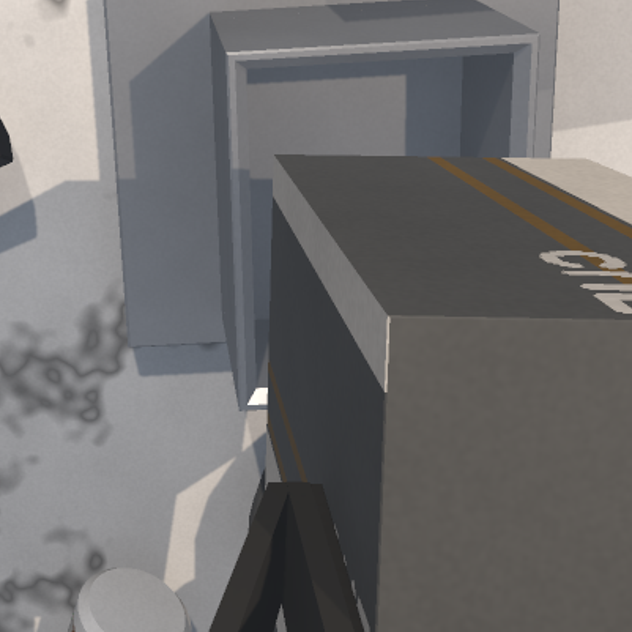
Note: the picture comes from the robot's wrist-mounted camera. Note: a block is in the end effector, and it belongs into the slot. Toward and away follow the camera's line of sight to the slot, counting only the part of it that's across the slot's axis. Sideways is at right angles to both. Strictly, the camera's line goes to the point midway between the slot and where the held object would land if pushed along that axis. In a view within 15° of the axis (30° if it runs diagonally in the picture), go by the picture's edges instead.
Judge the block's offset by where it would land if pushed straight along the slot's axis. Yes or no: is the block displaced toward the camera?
No

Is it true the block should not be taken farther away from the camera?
Yes

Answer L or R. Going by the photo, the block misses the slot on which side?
L

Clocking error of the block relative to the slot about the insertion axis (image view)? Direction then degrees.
CW 4 deg

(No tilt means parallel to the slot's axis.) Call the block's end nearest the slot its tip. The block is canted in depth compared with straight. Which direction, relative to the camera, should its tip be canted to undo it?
Toward the camera

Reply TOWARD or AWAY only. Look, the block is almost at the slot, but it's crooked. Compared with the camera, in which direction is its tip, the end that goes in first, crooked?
AWAY
